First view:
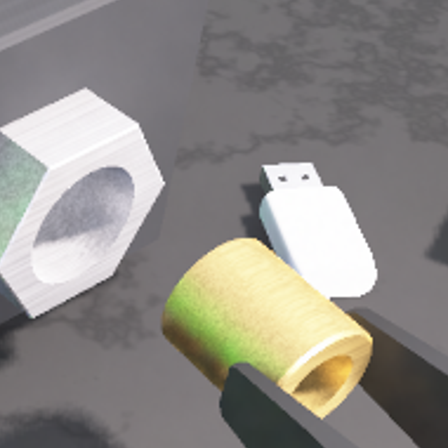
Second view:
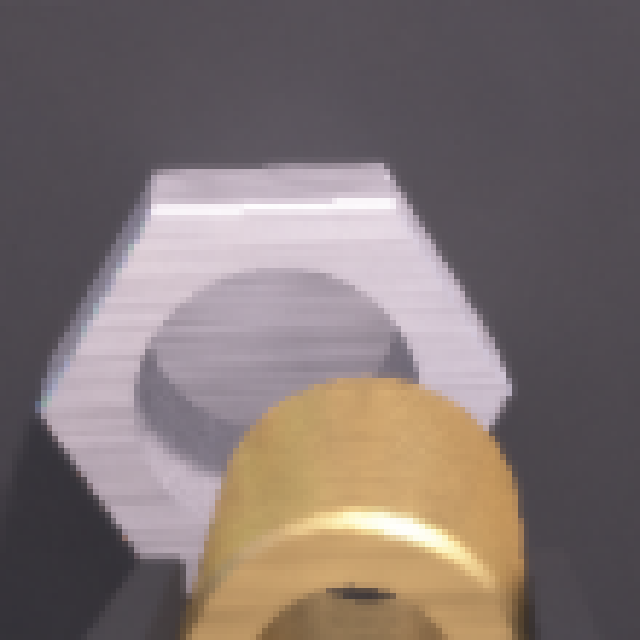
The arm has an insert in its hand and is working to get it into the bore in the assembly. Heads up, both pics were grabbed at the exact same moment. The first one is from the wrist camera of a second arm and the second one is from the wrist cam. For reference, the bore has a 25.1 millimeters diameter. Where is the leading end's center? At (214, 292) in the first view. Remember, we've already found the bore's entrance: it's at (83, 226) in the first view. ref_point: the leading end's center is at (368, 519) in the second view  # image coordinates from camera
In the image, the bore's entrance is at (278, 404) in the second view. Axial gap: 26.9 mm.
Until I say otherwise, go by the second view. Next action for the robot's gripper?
Swing the insert's tail end 6° right, pivoting on its leading end. Shift the insert 0.0061 m left. Then push it straight in.
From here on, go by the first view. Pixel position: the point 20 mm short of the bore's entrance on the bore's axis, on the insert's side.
(160, 285)
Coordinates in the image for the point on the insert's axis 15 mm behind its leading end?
(272, 344)
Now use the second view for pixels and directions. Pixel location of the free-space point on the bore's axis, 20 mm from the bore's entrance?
(284, 490)
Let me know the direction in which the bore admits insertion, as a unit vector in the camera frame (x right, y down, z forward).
[-0.15, -0.23, 0.96]
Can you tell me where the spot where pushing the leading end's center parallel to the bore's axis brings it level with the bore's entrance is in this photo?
(348, 399)
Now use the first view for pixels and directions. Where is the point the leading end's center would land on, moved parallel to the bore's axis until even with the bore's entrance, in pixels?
(108, 213)
